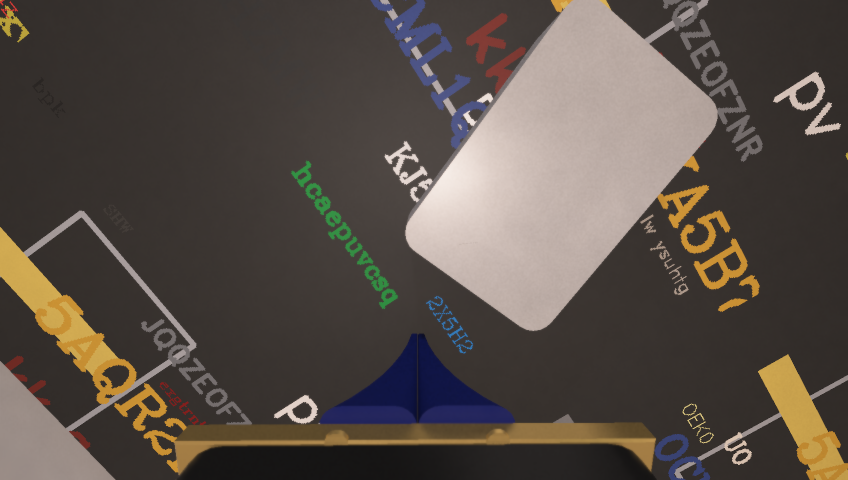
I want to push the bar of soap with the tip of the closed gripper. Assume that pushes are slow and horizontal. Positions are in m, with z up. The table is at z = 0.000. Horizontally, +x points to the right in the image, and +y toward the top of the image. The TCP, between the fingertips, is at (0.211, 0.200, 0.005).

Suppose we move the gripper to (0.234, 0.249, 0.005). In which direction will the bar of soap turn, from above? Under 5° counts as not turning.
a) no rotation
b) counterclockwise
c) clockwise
c
